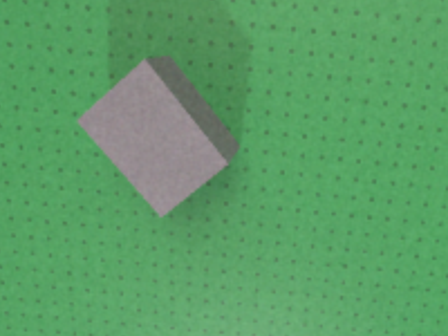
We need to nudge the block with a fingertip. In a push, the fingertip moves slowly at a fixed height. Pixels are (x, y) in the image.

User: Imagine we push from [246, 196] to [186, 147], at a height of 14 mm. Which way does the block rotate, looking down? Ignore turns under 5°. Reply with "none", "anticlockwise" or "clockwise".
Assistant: none

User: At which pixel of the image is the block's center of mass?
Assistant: [165, 134]

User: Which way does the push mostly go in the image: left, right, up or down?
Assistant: left
